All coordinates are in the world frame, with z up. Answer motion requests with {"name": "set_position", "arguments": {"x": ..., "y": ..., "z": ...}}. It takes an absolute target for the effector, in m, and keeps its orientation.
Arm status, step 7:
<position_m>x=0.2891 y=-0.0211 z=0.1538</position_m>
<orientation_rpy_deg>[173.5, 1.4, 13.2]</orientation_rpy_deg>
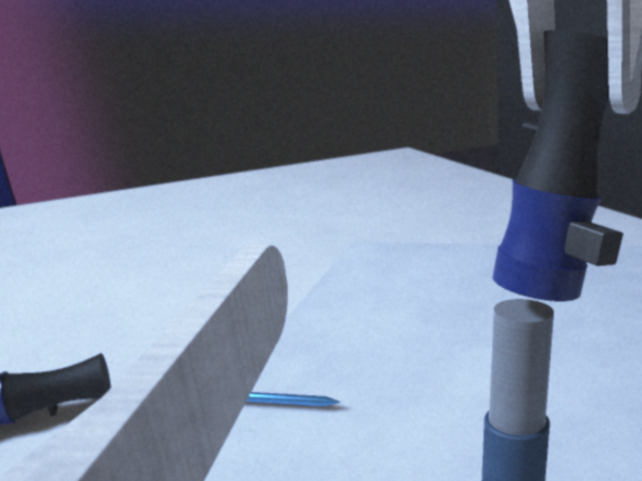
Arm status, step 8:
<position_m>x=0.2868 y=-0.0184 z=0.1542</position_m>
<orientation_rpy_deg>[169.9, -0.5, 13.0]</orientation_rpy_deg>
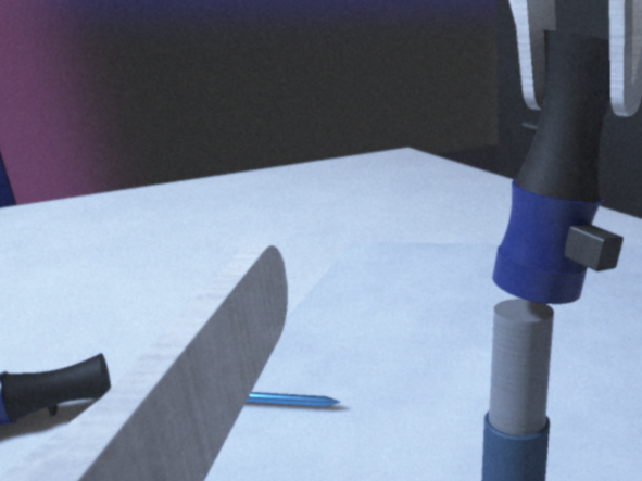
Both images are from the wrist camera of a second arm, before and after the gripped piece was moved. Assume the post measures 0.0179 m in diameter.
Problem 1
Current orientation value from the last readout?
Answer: [169.9, -0.5, 13.0]
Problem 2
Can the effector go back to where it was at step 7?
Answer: {"name": "set_position", "arguments": {"x": 0.2891, "y": -0.0211, "z": 0.1538}}
